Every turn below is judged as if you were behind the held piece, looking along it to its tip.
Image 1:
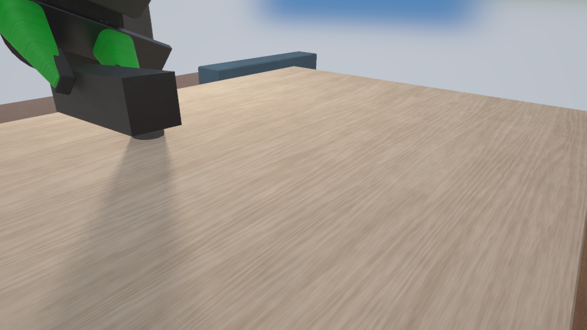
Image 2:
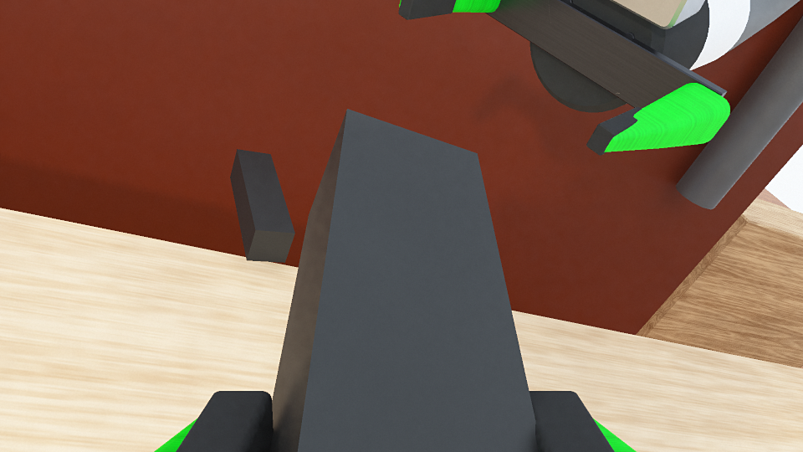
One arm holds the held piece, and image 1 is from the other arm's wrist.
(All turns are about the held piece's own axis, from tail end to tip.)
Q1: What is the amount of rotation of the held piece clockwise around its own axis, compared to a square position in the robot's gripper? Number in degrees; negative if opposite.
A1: 21
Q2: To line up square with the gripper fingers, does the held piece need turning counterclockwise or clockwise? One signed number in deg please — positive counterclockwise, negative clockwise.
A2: 21
